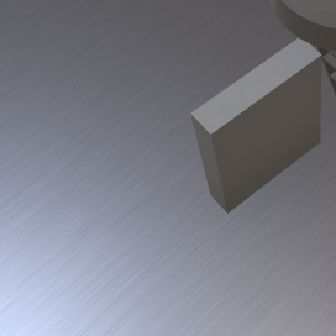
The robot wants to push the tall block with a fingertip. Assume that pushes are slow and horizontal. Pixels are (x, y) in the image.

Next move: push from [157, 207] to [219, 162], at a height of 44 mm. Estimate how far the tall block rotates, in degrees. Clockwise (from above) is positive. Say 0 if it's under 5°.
0

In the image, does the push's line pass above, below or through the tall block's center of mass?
Through it

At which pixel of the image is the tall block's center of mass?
[262, 129]
